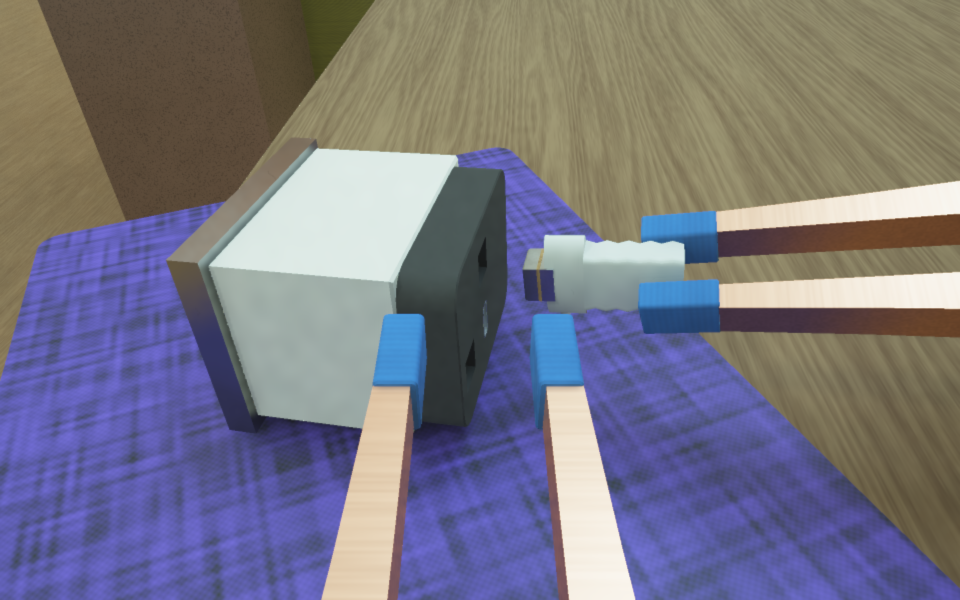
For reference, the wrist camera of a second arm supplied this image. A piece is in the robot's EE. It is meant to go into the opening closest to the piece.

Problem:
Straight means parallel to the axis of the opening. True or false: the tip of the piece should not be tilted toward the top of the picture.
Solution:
False

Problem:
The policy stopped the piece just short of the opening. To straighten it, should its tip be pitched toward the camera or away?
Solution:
Its tip should be pitched toward the camera.

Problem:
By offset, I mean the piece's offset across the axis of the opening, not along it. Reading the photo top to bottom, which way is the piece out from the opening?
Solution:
Toward the bottom

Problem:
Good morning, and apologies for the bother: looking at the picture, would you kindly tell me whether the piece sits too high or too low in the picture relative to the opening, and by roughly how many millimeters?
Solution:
Too low, by 3 mm
